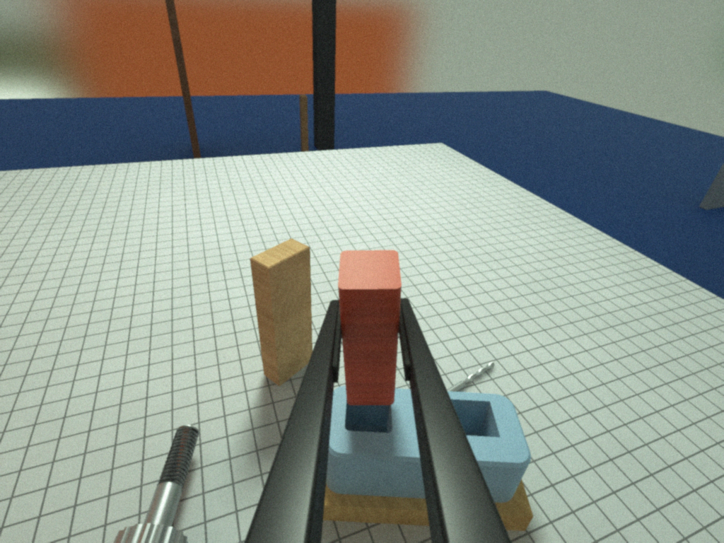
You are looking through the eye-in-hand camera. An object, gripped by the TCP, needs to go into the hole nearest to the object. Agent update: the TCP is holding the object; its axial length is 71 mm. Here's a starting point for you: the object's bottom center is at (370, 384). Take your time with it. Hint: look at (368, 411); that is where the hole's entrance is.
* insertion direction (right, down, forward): [-0.05, 0.83, 0.55]
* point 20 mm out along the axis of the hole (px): (371, 383)
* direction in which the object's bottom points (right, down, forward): [0.02, 0.76, 0.64]
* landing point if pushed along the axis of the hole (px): (368, 403)
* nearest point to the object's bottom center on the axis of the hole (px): (370, 392)
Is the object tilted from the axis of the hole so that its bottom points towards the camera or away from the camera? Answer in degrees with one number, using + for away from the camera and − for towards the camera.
+6.8
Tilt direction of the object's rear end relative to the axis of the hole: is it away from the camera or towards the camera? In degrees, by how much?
6.8 degrees towards
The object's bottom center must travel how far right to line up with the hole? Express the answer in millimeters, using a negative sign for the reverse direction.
+0.5
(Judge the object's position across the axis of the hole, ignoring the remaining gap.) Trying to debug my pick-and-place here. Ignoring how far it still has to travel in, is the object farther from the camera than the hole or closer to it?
Farther
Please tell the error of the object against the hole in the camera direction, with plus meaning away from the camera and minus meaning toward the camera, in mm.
+4.9 mm
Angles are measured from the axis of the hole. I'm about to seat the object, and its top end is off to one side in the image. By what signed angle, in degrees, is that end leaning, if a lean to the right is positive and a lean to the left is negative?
-3.4°
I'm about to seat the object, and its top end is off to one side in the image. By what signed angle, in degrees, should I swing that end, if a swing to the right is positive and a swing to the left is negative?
3.4°
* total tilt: 7.6 degrees
